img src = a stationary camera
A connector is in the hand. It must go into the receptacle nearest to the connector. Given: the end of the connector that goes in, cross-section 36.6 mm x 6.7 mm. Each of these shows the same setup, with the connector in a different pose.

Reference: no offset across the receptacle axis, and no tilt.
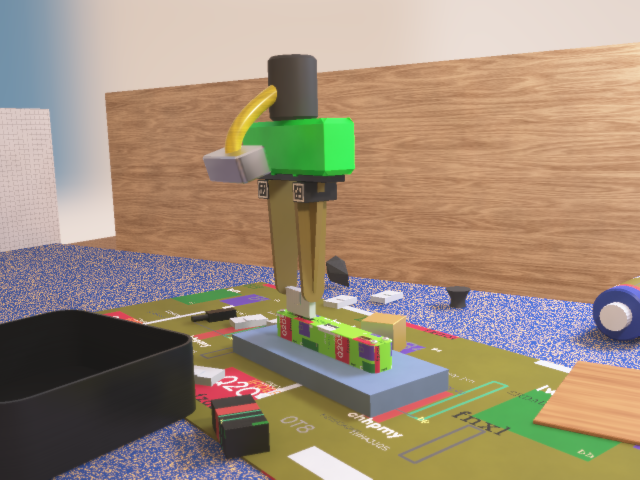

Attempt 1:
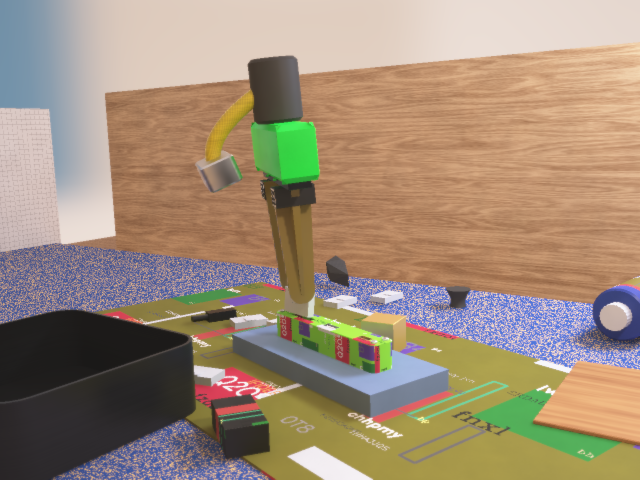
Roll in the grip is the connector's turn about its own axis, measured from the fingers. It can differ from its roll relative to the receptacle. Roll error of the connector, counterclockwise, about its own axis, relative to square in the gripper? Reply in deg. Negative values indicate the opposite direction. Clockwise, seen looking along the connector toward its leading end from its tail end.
23
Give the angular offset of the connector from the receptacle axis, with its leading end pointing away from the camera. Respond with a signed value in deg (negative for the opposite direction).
-5
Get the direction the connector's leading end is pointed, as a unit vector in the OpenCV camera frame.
[-0.06, 1.00, 0.08]
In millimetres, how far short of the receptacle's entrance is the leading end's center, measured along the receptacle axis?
1 mm
